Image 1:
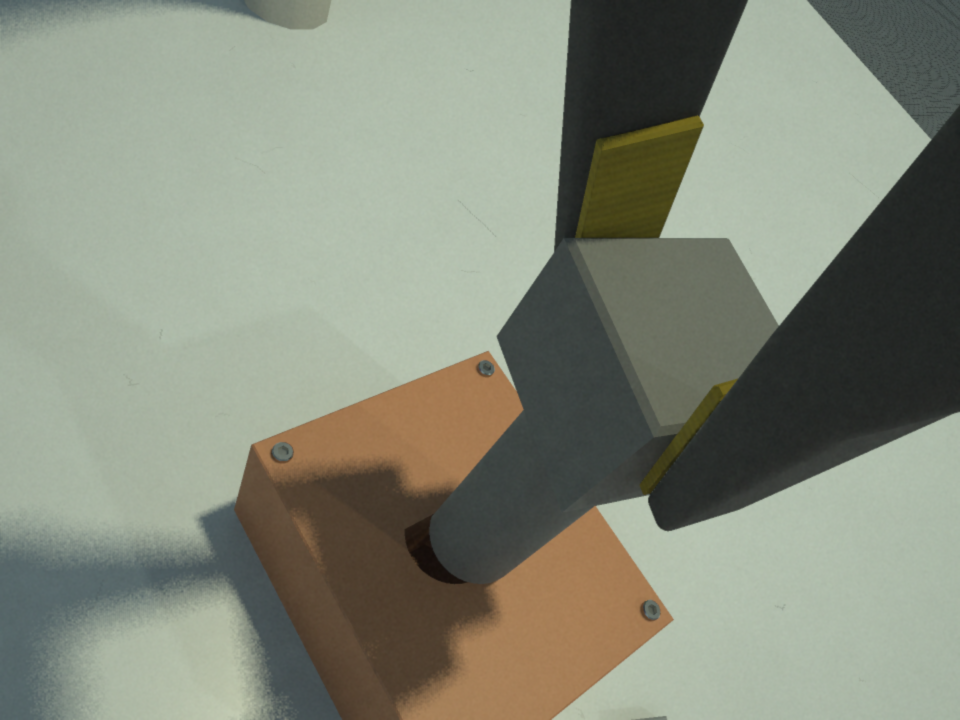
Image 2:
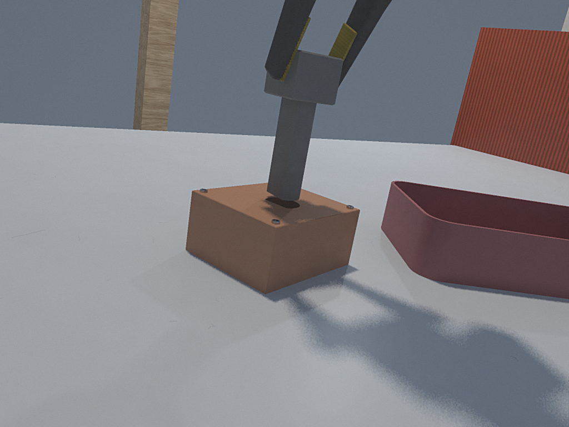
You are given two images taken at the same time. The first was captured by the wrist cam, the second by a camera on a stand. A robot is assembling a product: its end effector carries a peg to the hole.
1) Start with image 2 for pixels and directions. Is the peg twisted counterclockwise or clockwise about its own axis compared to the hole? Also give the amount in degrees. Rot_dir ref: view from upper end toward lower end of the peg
Clockwise, 16°
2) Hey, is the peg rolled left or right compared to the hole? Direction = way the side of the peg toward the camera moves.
Left
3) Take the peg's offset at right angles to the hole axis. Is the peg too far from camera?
Yes
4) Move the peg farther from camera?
No
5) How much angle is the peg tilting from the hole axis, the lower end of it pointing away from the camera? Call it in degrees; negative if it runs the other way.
0
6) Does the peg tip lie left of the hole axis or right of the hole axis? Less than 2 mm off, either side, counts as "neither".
neither
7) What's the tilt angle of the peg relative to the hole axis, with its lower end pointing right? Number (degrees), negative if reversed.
0
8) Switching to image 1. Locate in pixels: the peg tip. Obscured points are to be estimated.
(475, 535)
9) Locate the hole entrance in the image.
(451, 535)
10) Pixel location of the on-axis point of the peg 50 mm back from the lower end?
(565, 448)
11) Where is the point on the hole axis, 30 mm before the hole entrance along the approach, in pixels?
(495, 488)
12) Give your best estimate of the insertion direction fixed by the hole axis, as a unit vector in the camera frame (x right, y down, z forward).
[-0.35, 0.53, 0.77]
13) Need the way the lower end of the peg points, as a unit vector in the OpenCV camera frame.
[-0.36, 0.52, 0.77]
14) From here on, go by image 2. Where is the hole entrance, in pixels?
(282, 202)
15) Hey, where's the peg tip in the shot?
(282, 195)
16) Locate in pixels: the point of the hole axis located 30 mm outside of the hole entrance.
(289, 159)
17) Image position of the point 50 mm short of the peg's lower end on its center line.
(294, 123)
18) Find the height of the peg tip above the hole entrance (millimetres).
3.7 mm
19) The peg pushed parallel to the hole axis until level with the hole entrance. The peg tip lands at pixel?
(281, 200)
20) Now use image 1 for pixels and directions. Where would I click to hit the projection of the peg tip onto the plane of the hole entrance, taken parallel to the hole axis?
(470, 540)
